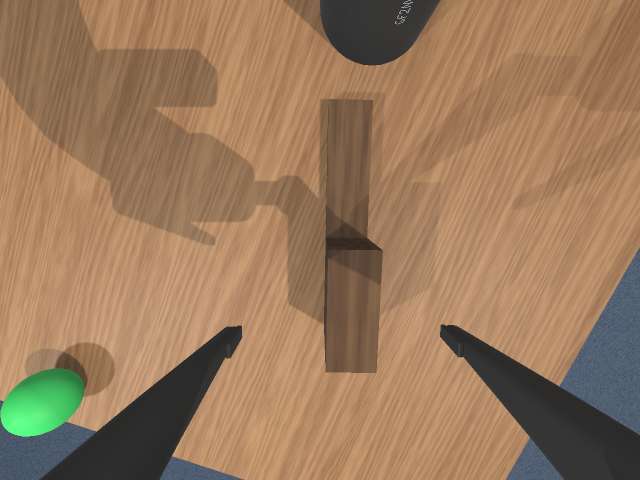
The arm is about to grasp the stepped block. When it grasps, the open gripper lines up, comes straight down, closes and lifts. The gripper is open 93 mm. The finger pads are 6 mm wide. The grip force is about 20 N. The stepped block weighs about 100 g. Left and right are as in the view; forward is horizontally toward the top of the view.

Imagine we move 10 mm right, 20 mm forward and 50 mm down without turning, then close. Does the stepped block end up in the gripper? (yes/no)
yes

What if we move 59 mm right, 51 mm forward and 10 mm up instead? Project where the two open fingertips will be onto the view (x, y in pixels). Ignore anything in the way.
(374, 225) and (603, 224)

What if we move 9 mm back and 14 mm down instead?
(250, 333) and (426, 333)

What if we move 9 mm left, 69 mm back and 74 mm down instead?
(261, 368) and (380, 367)

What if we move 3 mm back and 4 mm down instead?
(245, 333) and (435, 332)
